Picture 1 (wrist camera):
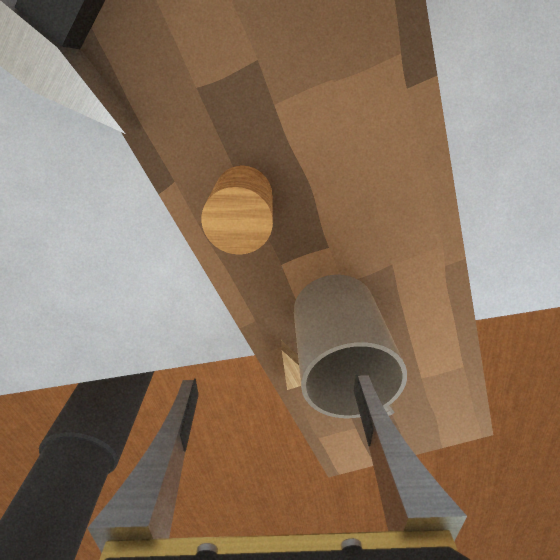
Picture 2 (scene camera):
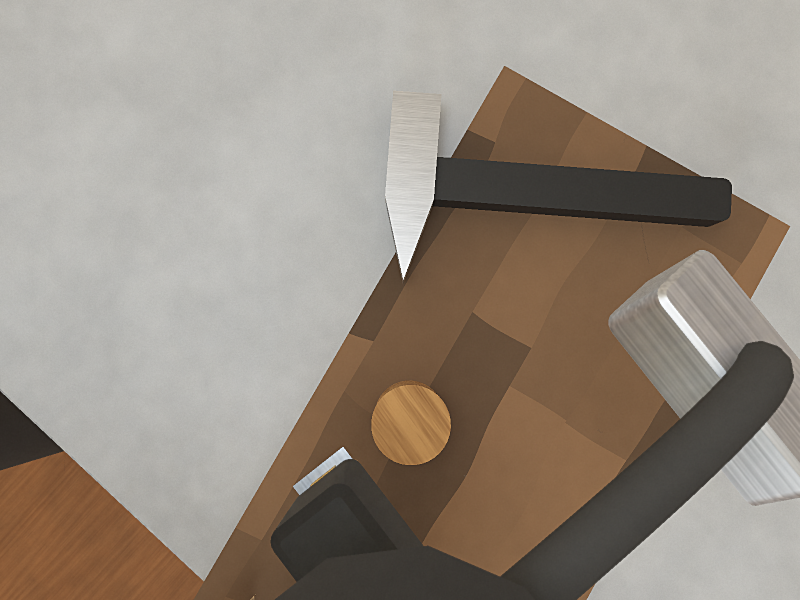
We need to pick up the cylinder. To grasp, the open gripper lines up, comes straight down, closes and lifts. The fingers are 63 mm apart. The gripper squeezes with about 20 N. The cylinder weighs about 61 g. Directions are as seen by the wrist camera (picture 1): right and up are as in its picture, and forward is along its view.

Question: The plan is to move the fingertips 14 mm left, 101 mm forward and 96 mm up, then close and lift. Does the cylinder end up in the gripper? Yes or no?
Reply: No

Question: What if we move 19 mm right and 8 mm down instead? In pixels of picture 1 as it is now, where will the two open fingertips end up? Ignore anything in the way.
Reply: (244, 406) and (401, 402)

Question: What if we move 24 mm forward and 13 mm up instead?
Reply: (209, 342) and (343, 339)

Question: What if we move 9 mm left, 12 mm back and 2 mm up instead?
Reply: (163, 389) and (335, 385)

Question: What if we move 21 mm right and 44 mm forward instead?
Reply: (257, 360) and (376, 358)
